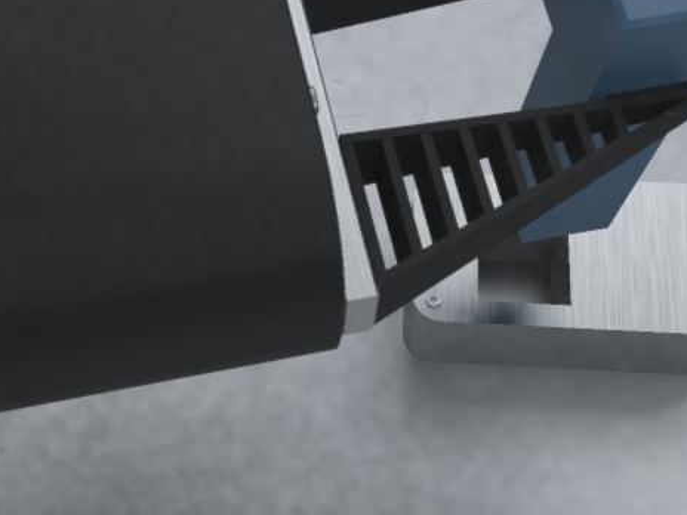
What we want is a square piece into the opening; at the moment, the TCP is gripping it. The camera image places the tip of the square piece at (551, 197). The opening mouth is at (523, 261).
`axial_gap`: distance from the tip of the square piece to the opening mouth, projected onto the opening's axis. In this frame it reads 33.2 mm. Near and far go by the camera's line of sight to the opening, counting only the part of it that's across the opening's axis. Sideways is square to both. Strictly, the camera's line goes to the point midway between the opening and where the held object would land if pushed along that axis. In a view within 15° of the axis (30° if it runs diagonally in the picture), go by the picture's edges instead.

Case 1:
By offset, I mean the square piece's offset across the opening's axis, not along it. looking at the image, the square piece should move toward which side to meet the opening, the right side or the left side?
the left side
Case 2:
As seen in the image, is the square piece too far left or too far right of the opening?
Too far right
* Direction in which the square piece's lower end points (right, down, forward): [-0.01, 0.36, 0.93]
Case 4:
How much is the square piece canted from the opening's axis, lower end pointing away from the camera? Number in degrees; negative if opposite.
1
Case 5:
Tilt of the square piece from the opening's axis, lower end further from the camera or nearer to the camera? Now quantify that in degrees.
1 deg further
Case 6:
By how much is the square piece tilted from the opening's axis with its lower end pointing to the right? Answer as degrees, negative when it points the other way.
-3
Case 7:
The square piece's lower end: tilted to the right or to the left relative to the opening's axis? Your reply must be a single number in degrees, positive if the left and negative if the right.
3
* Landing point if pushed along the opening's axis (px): (526, 261)
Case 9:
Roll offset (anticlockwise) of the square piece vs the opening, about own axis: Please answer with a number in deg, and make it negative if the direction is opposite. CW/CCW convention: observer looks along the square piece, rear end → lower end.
15
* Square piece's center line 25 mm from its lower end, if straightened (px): (574, 140)
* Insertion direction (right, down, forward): [0.02, 0.39, 0.92]
